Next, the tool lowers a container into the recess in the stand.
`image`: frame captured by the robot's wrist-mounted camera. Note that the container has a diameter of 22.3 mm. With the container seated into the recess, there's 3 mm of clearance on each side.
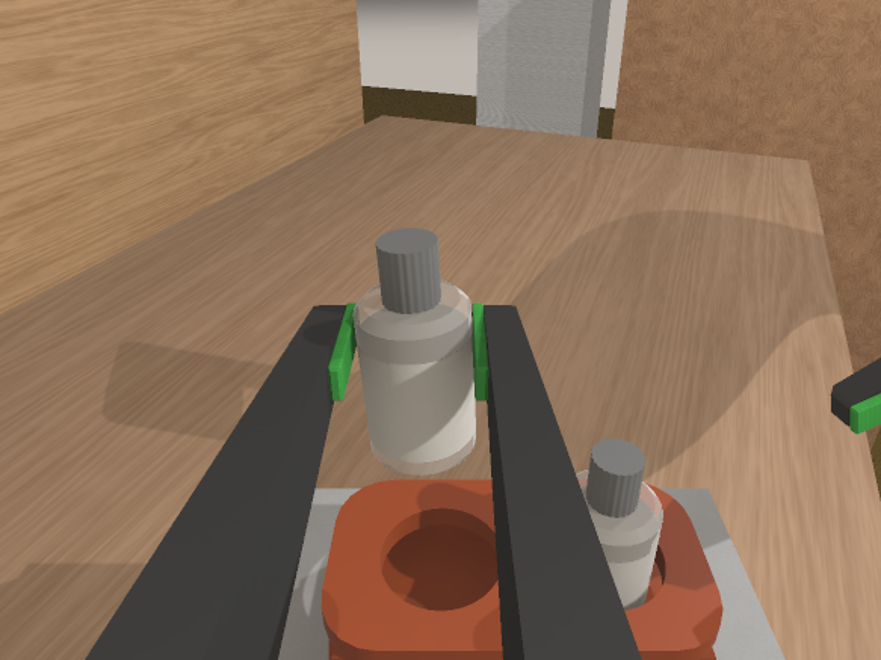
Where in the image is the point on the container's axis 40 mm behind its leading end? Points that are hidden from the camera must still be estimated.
[409, 278]

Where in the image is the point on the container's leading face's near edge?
[424, 475]

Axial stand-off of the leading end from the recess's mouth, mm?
30.6 mm

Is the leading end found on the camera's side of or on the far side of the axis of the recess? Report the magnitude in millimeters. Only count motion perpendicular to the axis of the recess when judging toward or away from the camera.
far side, 3.5 mm

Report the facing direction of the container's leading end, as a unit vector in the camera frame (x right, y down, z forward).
[0.04, 0.87, 0.49]

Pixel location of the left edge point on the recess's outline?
[380, 557]

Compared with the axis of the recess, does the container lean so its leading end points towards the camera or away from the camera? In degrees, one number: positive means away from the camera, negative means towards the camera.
0

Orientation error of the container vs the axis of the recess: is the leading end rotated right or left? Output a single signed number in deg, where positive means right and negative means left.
3

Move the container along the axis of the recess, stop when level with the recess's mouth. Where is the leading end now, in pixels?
[426, 543]

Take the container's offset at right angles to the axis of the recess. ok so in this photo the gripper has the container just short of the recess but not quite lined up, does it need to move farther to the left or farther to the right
farther to the right

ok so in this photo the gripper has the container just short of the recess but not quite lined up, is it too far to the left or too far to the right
too far to the left

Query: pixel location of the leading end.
[423, 444]
